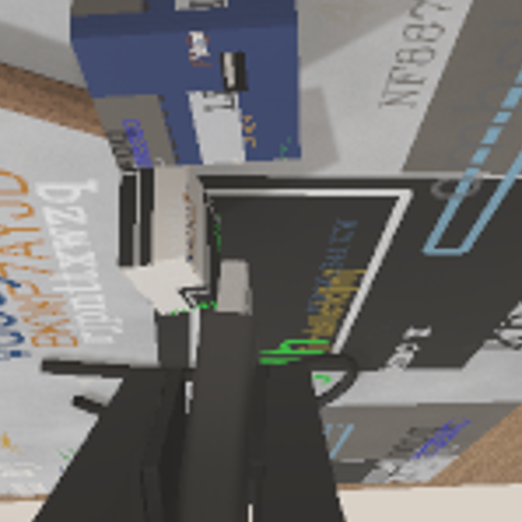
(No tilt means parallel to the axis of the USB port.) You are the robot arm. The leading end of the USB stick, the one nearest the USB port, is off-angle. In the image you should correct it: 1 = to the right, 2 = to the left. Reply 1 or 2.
2

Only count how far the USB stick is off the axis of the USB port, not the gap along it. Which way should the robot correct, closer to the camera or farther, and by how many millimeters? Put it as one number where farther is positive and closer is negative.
-3.9 mm

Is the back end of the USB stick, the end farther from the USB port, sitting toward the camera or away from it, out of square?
Toward the camera

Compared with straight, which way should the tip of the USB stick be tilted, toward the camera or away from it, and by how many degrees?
Toward the camera, 15°
